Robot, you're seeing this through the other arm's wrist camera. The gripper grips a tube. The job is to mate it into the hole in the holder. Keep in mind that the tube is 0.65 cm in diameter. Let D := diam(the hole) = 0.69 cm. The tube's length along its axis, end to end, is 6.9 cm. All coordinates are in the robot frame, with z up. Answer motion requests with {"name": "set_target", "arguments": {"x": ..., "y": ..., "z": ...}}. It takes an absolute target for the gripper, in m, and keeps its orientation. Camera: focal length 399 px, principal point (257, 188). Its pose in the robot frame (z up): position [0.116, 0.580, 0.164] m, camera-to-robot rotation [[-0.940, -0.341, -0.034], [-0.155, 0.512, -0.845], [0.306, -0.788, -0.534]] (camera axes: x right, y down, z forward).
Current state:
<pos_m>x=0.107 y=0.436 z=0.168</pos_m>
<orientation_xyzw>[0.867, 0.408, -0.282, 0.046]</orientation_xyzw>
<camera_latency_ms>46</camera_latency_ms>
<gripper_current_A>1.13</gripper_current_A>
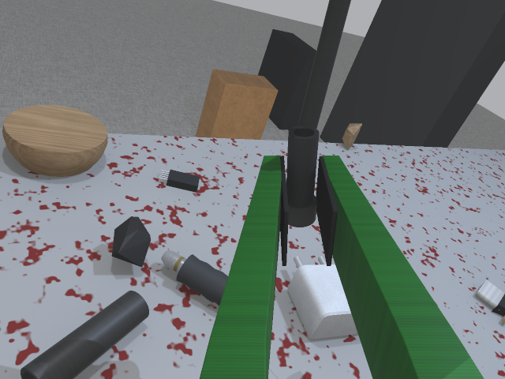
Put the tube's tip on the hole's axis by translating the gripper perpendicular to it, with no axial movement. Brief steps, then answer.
Now at x=0.107 y=0.436 z=0.168
Move by x=0.001 y=0.001 z=0.000
x: 0.107 + 0.001 = 0.108
y: 0.436 + 0.001 = 0.437
z: 0.168 + 0.000 = 0.168
Answer: {"name": "set_target", "arguments": {"x": 0.108, "y": 0.437, "z": 0.168}}

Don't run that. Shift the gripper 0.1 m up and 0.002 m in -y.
{"name": "set_target", "arguments": {"x": 0.107, "y": 0.434, "z": 0.268}}
